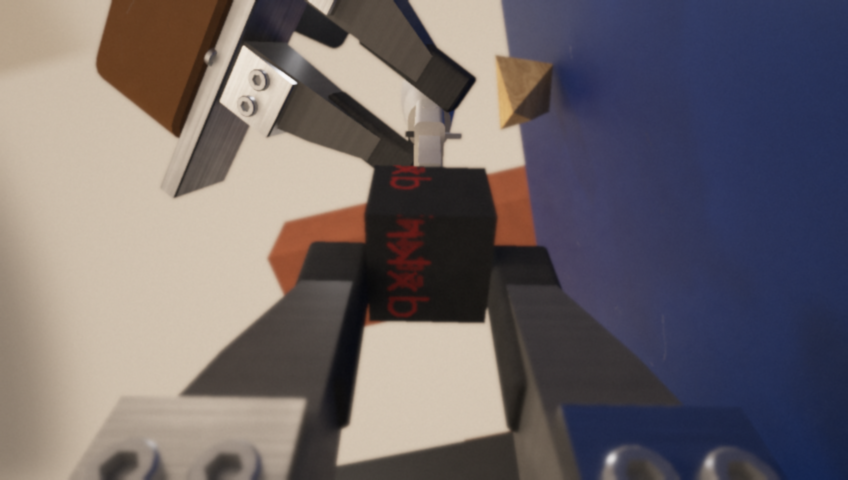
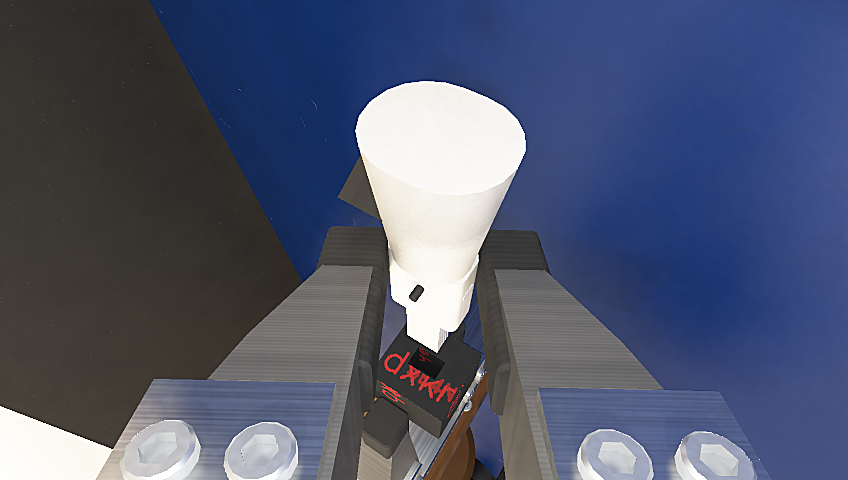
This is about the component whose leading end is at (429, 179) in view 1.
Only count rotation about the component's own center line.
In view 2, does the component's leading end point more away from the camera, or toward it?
away
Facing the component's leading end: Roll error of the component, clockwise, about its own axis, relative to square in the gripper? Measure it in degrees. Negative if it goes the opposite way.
-31.4
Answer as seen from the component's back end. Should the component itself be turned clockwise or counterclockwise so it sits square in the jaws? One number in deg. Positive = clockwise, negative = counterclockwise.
-31.4
